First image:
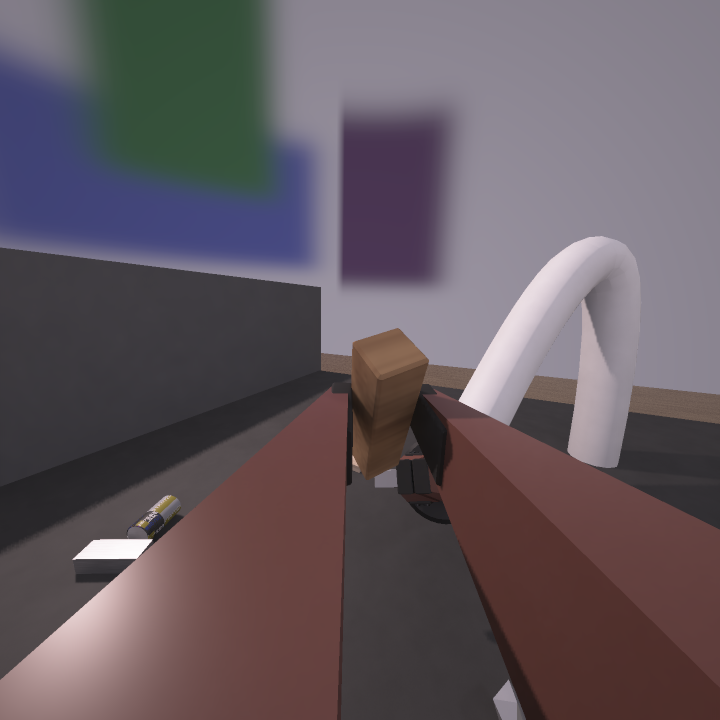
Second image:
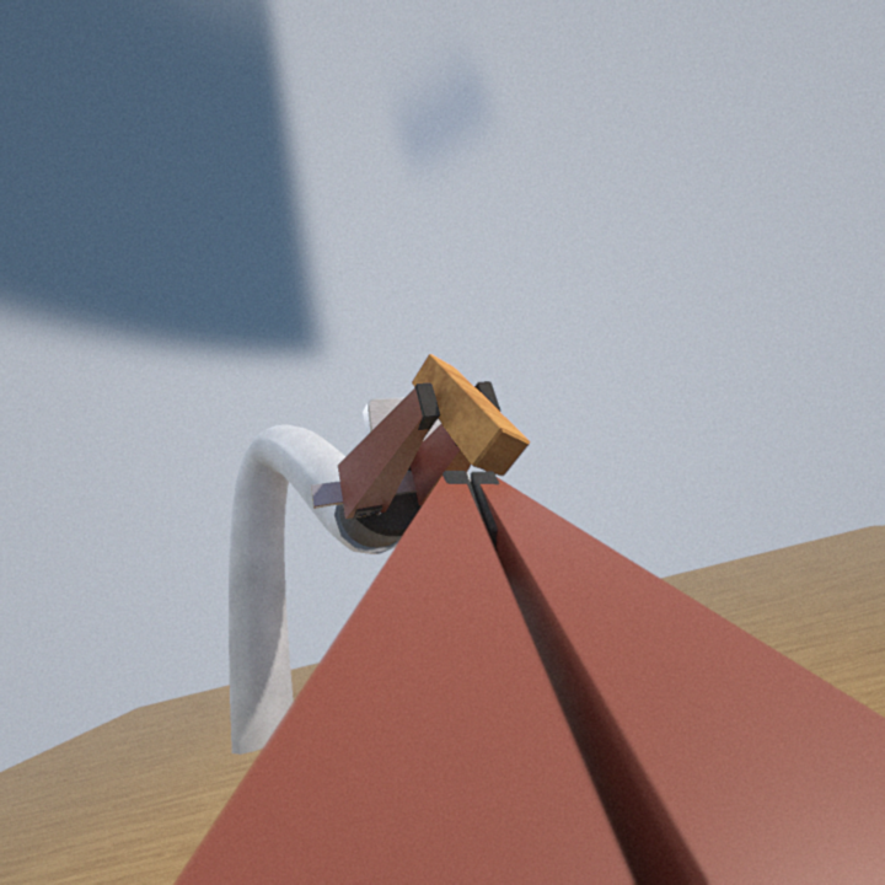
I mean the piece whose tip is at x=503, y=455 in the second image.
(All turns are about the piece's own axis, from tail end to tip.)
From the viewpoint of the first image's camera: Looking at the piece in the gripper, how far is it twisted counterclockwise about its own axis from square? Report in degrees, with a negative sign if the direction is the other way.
27

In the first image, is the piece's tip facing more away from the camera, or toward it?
away
